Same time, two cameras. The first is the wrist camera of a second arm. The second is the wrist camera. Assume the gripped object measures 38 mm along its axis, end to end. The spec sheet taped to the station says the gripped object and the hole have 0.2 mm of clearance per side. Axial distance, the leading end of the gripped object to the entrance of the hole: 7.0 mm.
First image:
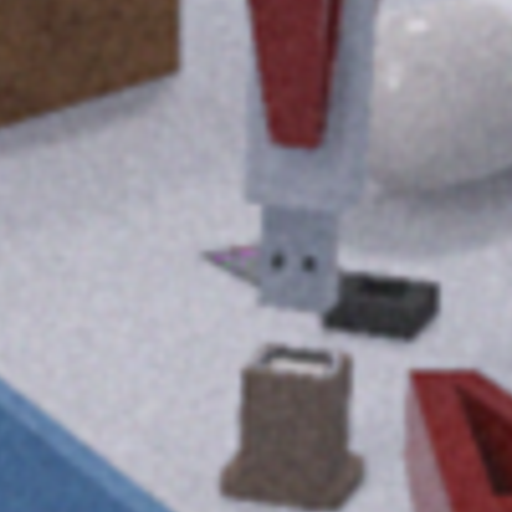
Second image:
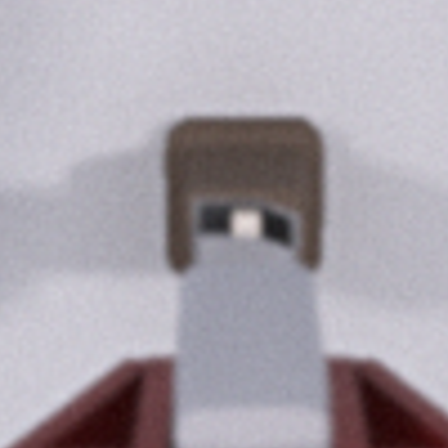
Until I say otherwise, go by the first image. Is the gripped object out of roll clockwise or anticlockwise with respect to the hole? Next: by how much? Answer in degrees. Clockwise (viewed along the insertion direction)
0 degrees

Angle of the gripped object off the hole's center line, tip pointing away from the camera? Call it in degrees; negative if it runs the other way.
0

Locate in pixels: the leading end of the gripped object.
(300, 301)

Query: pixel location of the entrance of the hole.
(298, 359)

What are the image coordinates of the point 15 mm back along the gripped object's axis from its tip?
(306, 172)

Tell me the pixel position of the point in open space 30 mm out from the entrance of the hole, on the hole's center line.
(309, 101)

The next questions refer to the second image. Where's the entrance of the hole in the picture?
(246, 252)

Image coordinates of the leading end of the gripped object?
(245, 282)

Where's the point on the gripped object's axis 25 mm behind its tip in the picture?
(250, 411)

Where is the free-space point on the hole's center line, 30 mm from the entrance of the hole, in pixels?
(251, 399)

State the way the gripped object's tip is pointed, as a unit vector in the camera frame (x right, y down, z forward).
[-0.01, -0.40, 0.92]

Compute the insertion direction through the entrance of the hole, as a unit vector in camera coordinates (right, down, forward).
[-0.01, -0.40, 0.92]

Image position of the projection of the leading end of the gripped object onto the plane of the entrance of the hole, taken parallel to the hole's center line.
(244, 252)

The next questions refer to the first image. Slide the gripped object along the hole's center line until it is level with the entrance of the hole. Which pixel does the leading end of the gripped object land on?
(297, 360)
